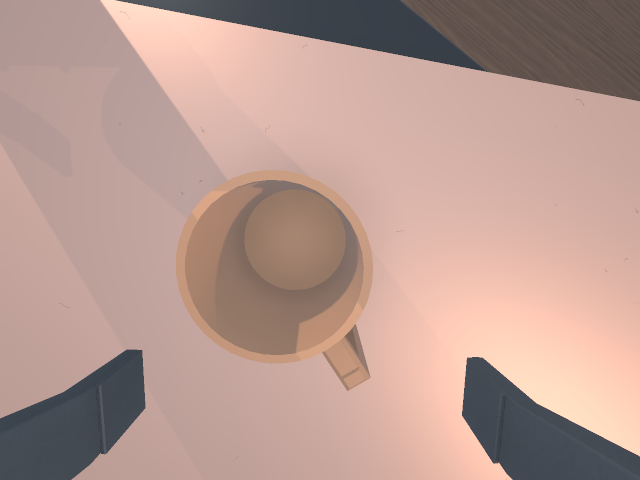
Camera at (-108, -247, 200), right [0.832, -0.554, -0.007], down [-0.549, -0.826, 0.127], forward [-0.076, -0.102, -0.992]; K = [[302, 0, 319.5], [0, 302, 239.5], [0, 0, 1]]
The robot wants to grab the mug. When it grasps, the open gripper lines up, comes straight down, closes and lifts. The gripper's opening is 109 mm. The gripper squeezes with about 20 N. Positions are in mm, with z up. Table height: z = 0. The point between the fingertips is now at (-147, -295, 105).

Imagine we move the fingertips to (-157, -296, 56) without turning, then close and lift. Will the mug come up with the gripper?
Yes
